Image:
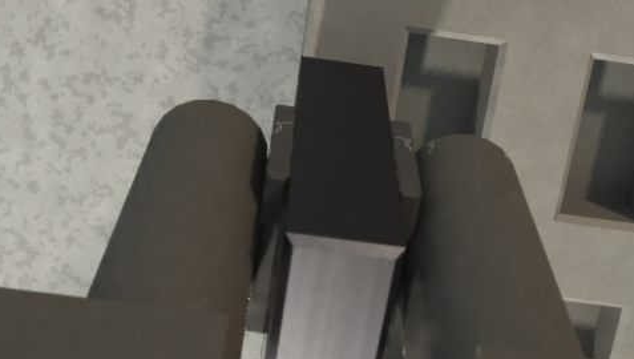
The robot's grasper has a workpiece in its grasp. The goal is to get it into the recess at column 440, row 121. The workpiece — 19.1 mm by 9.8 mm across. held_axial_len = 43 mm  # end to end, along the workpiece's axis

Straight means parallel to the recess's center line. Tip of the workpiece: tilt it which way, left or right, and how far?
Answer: 4° to the left
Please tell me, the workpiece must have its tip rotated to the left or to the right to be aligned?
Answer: To the left.
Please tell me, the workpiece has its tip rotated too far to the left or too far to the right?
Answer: Too far to the right.
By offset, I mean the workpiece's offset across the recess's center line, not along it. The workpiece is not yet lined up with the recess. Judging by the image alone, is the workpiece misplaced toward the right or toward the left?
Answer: Toward the left
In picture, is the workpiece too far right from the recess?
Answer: No
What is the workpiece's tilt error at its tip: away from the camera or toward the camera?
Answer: The tip is off by 8° toward the camera.
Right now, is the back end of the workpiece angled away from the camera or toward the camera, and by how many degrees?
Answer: Away from the camera, 8 degrees
